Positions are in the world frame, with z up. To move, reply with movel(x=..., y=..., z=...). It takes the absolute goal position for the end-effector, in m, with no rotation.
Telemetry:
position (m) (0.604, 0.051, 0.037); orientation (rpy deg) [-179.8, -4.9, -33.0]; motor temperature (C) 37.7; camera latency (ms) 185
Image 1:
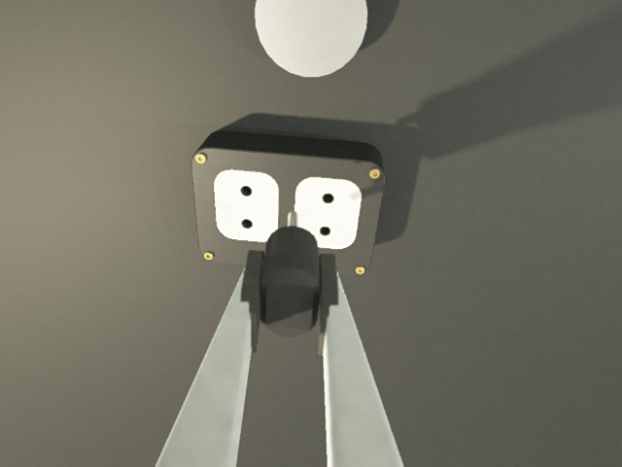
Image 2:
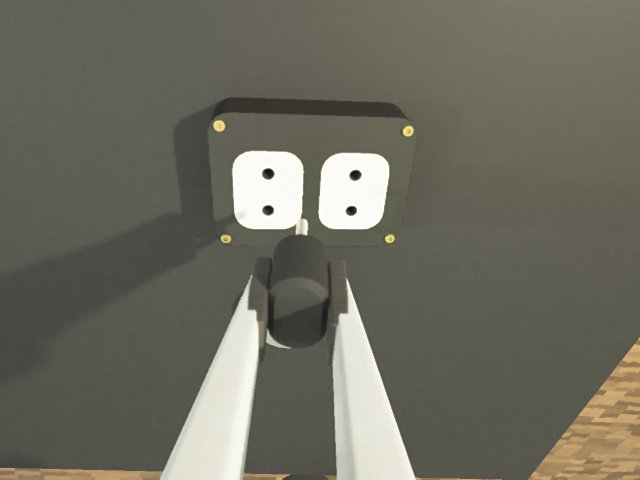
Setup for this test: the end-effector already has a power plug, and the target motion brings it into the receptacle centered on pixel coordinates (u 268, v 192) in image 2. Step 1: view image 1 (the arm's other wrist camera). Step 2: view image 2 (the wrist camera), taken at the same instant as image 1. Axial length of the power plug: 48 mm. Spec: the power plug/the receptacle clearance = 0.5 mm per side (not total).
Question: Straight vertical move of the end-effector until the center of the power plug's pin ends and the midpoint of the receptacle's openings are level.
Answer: movel(x=0.604, y=0.051, z=0.006)

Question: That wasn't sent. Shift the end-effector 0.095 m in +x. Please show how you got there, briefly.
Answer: Now at (0.604, 0.051, 0.037)
Move by (0.095, 0.000, 0.000)
x: 0.604 + 0.095 = 0.699
y: 0.051 + 0.000 = 0.051
z: 0.037 + 0.000 = 0.037
So: movel(x=0.699, y=0.051, z=0.037)
